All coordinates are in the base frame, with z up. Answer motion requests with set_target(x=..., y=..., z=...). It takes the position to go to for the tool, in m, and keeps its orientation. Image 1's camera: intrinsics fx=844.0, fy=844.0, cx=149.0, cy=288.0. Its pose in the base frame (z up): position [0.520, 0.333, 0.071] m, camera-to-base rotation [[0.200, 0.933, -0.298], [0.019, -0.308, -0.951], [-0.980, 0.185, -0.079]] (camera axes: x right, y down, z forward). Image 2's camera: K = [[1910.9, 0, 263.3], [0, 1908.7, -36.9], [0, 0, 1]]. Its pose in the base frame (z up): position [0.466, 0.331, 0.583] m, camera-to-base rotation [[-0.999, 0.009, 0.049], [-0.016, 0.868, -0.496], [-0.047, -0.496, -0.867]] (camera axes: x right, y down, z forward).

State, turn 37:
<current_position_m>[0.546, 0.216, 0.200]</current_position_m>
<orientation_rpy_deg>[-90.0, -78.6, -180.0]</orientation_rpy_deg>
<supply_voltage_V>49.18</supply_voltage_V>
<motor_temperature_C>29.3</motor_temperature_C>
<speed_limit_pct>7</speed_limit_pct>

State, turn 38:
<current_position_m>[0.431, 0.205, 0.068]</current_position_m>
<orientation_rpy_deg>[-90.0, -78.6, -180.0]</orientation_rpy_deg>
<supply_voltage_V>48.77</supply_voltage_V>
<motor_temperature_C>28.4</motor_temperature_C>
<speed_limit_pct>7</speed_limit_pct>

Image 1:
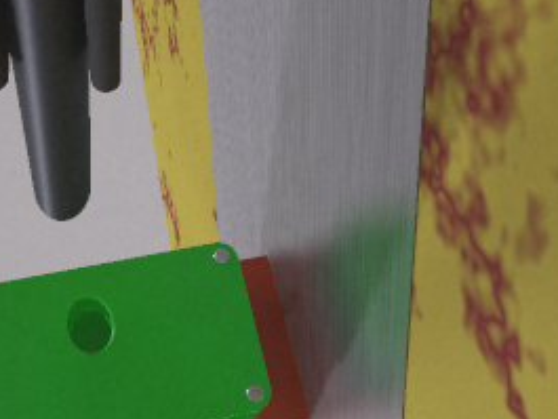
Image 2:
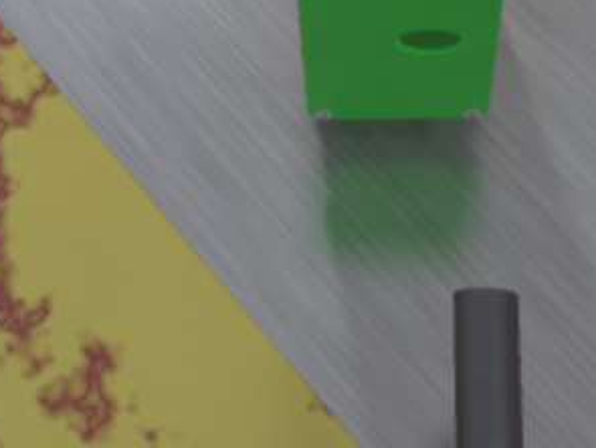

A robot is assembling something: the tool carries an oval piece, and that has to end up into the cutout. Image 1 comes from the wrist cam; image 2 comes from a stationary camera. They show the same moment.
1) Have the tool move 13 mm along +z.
set_target(x=0.431, y=0.205, z=0.081)
